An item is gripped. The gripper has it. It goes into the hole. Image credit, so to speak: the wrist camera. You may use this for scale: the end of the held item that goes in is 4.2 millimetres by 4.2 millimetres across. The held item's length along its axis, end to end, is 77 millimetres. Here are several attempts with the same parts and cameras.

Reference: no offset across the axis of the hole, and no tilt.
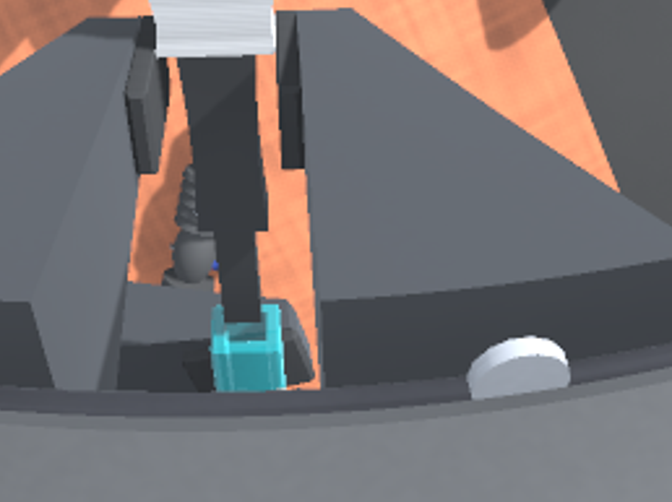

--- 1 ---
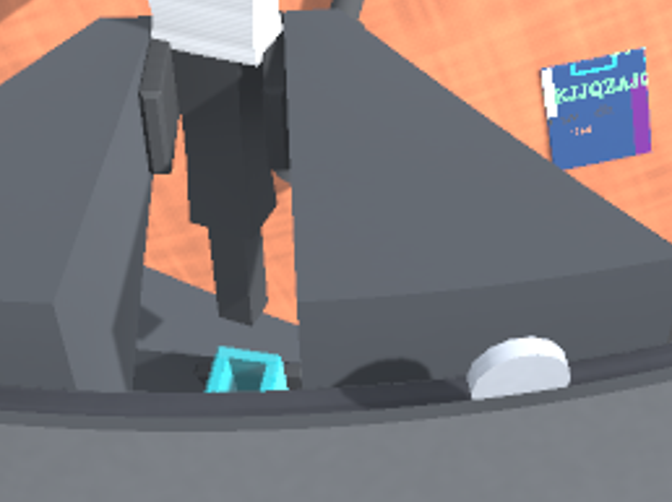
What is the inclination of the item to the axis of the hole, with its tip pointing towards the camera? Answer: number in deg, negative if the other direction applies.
14

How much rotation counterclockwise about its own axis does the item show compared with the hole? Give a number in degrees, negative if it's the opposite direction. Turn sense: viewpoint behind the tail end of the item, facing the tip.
-11

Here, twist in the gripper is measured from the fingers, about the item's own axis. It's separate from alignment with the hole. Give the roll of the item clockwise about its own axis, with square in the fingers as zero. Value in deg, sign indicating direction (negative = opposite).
25

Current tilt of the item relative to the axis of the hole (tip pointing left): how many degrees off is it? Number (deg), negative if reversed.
5
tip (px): (243, 310)
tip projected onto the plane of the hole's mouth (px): (252, 344)
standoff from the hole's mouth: 8.6 mm

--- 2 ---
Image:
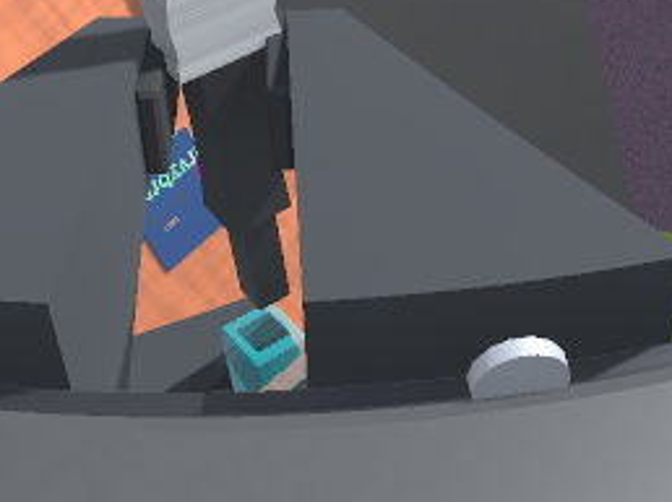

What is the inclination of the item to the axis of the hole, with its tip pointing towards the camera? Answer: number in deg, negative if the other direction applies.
-1

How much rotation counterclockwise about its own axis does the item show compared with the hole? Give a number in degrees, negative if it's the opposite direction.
-3

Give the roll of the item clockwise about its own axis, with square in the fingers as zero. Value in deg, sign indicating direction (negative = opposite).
-32

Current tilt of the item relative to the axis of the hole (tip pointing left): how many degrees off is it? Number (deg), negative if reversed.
-2
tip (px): (265, 292)
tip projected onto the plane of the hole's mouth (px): (272, 334)
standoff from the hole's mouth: 8.2 mm

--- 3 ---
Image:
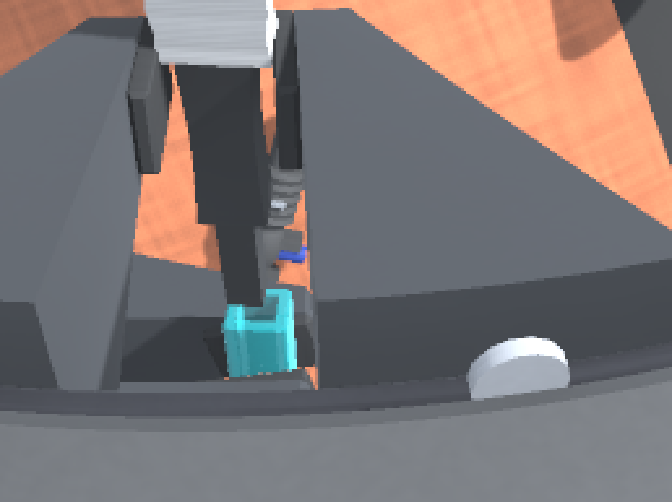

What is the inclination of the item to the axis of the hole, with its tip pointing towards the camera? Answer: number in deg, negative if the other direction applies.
-6

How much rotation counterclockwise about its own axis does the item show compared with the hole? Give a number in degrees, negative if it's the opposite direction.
-1

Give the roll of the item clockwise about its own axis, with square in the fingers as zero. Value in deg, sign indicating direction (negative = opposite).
8

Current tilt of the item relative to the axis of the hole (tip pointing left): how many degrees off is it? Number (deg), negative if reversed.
-1
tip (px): (247, 293)
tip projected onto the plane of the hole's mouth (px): (252, 336)
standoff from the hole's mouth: 7.6 mm

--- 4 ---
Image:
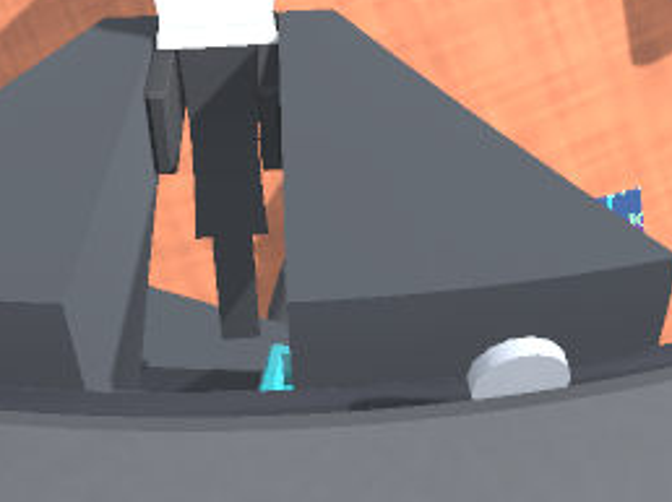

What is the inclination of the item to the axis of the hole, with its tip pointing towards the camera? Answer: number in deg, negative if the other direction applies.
7

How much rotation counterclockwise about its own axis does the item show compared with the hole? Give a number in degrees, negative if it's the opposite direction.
16

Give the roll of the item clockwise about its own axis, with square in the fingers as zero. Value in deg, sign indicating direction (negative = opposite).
-5

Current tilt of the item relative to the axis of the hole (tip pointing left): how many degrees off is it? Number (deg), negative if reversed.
1
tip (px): (240, 327)
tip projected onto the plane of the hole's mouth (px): (245, 366)
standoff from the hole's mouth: 7.2 mm

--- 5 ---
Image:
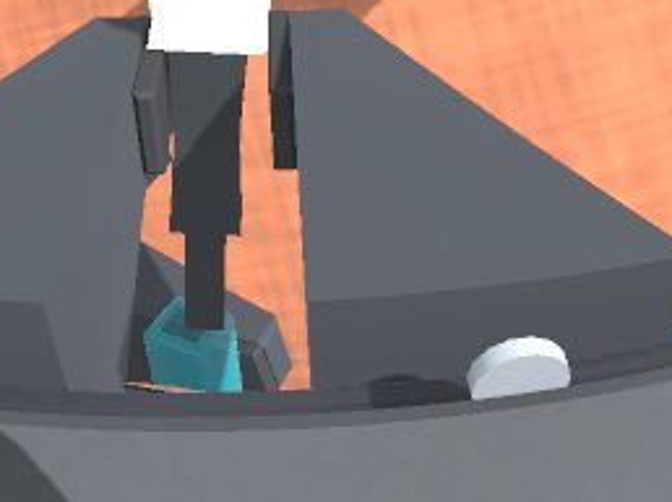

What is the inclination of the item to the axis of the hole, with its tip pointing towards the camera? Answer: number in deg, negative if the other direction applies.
2

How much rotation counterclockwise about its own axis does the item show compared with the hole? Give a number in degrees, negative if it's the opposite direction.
28

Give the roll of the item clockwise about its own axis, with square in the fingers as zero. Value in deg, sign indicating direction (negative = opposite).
0

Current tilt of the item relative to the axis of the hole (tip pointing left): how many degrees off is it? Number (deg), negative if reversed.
6
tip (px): (205, 318)
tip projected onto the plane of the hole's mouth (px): (207, 332)
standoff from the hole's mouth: 2.4 mm

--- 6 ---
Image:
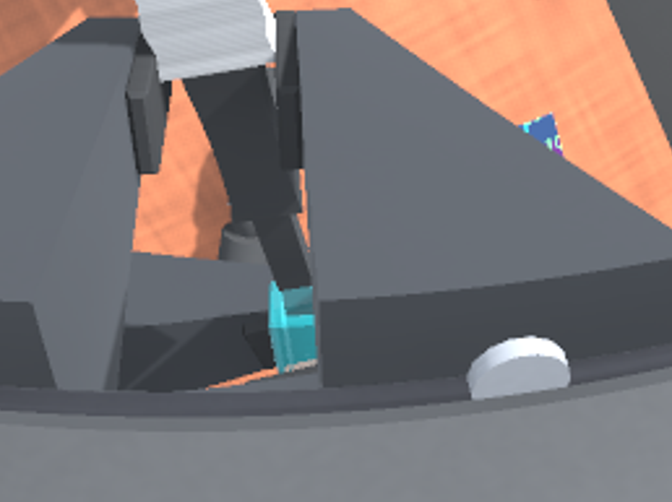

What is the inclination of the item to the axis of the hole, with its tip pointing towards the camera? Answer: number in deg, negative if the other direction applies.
-6

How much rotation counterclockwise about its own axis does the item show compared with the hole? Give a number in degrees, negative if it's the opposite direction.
2

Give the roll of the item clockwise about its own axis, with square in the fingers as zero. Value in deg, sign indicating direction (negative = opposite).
-1

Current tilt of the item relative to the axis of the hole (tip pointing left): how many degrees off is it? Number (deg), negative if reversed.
-6
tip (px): (295, 275)
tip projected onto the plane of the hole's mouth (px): (301, 310)
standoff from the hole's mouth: 6.6 mm

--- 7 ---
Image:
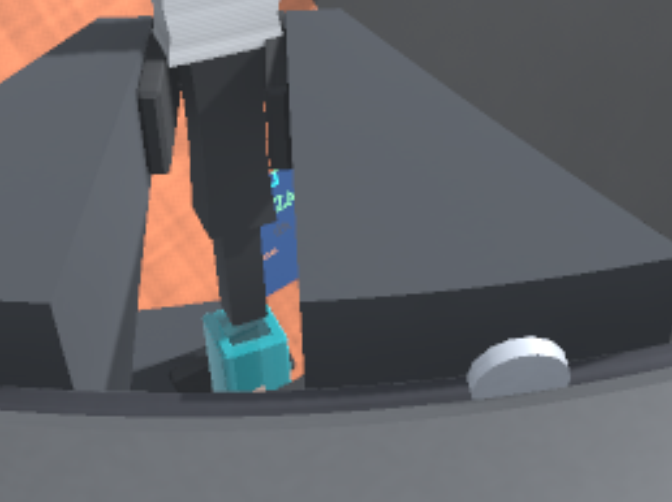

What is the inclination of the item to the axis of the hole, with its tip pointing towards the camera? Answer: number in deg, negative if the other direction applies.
0

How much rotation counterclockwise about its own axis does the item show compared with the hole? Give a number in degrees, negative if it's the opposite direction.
0

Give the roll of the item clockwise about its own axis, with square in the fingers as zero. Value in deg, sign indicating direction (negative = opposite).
-21

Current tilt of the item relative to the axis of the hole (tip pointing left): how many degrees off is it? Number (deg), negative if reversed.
0
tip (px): (243, 311)
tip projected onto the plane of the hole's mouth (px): (245, 324)
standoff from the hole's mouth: 2.3 mm
